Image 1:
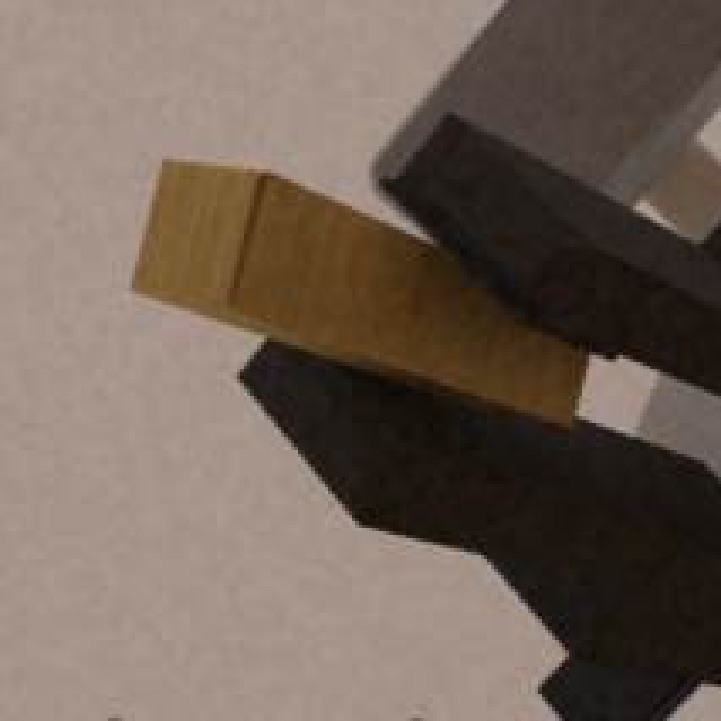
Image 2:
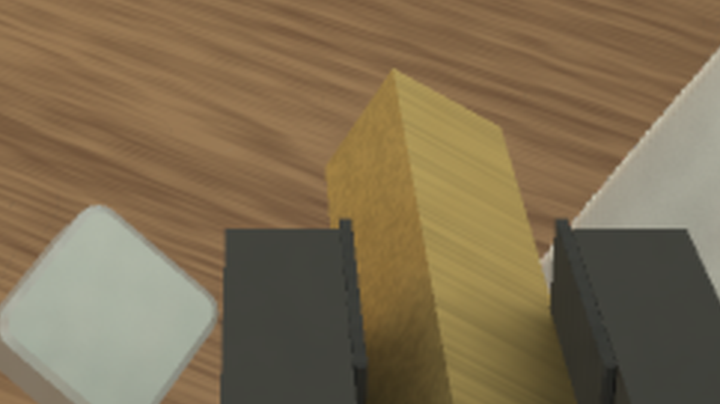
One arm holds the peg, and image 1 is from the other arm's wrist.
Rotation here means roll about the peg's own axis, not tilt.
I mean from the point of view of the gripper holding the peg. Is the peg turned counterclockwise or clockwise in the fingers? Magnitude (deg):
Clockwise, 31°
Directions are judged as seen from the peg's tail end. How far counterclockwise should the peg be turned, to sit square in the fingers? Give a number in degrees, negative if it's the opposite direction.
31
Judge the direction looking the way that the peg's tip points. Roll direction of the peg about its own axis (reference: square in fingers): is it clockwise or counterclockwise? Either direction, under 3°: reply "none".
Clockwise
